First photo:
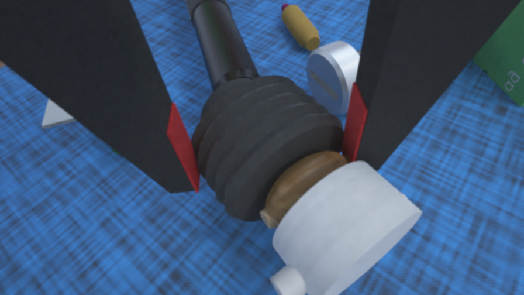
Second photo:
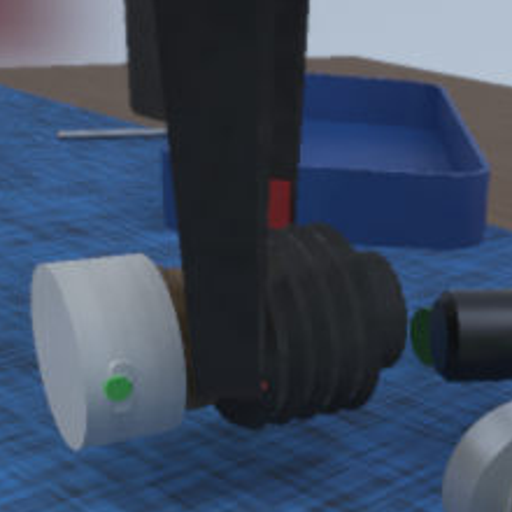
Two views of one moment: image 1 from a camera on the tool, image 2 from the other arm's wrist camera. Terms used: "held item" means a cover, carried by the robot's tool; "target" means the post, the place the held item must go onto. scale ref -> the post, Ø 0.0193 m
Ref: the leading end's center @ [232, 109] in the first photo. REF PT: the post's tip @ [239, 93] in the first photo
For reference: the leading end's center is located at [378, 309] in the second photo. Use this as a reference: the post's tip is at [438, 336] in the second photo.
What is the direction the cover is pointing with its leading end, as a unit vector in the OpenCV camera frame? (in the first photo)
[-0.56, -0.63, 0.54]

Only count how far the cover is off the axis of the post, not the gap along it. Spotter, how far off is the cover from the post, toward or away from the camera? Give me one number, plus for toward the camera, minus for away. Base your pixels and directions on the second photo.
-3.1 mm

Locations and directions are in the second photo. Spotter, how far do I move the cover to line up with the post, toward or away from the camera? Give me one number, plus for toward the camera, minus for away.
+3.1 mm

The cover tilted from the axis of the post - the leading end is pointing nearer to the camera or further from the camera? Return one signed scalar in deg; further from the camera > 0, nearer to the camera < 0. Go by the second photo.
16.9

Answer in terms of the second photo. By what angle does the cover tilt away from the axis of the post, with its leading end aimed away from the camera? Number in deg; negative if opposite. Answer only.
16.9

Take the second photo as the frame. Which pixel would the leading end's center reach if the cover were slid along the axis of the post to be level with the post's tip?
[433, 308]

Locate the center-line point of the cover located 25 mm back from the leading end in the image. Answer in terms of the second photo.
[263, 327]

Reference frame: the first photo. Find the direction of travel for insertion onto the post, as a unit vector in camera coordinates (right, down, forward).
[-0.28, -0.74, 0.61]

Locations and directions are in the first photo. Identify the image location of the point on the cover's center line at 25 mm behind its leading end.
[275, 156]

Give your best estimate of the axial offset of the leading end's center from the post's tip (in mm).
11.7

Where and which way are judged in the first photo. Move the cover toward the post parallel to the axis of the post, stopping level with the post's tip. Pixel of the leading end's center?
[225, 88]

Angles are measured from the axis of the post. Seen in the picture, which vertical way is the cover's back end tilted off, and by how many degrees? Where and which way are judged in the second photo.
Down, 7.0°

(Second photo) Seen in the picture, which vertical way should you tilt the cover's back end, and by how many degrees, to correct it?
Up, 7.0°

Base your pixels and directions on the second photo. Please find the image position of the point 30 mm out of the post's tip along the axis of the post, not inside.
[290, 340]

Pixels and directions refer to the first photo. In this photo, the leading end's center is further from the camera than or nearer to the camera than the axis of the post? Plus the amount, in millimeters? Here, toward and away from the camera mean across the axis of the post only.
4.8 mm nearer

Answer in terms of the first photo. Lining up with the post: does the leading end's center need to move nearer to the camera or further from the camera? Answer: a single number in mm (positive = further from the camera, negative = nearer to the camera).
4.8

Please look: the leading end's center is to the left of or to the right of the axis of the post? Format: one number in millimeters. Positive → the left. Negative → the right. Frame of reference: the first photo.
4.5

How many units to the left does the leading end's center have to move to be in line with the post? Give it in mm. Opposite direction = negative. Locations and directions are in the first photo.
-4.5
